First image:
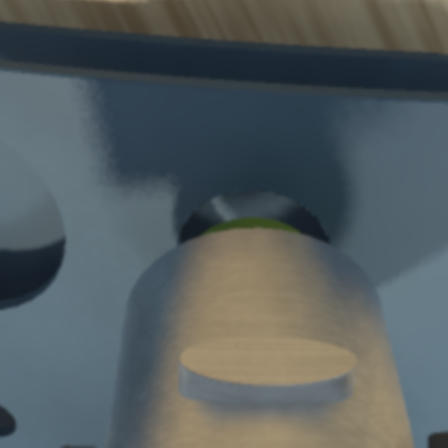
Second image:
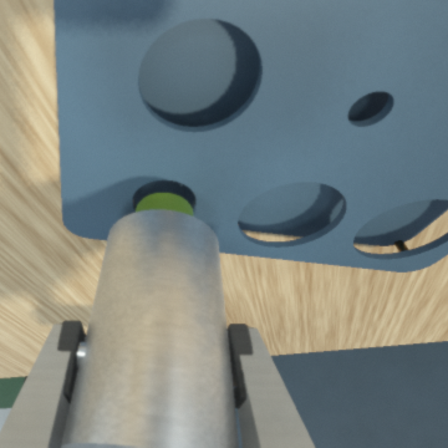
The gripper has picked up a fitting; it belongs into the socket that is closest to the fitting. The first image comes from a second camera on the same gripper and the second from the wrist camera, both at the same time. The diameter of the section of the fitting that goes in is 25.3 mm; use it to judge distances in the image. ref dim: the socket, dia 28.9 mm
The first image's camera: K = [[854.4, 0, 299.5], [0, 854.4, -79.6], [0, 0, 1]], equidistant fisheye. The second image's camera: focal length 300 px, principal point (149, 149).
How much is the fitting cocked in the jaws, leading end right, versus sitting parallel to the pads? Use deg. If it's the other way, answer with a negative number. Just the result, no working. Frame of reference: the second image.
4
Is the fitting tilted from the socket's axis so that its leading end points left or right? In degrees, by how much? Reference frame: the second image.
Right, 4 degrees
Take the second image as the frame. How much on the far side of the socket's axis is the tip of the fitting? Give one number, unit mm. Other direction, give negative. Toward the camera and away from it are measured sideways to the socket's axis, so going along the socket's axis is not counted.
0.0
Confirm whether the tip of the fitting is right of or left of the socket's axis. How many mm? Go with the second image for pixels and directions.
Right, 0.1 mm
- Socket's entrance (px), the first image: (253, 253)
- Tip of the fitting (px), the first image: (251, 268)
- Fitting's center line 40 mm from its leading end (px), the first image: (258, 428)
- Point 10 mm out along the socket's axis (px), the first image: (251, 286)
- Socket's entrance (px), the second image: (164, 202)
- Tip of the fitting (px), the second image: (164, 211)
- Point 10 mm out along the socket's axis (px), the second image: (164, 220)
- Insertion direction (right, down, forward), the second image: [0.02, -0.63, 0.77]
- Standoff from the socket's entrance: 4.7 mm
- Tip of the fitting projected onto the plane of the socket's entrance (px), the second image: (164, 202)
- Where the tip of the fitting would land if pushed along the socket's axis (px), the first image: (253, 253)
